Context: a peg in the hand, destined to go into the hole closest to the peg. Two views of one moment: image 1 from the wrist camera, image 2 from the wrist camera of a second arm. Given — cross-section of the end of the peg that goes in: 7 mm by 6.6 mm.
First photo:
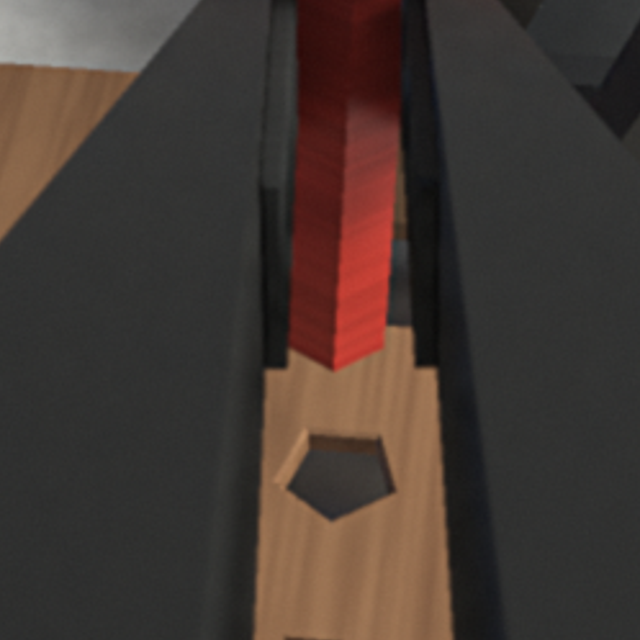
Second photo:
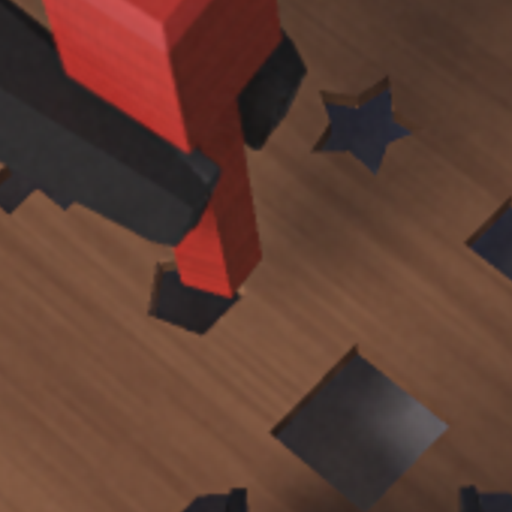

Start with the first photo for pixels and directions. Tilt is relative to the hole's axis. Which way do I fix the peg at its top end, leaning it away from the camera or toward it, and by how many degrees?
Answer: Toward the camera, 4°
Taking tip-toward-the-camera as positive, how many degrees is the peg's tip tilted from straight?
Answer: 4 degrees
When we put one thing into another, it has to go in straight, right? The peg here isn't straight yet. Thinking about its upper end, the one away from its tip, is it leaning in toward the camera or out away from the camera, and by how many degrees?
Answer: Out away from the camera, 4 degrees.
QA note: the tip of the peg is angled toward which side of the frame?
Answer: Left
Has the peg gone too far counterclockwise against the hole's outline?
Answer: Yes
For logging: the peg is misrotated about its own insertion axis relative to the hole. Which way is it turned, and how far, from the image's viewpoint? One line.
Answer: counterclockwise 7 degrees
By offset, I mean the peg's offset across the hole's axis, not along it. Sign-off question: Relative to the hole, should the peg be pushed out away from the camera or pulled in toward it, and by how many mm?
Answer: In toward the camera, 4.0 mm
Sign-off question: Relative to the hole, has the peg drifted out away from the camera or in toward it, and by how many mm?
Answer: Out away from the camera, 4.0 mm
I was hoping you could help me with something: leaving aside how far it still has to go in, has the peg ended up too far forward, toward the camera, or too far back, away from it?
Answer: back
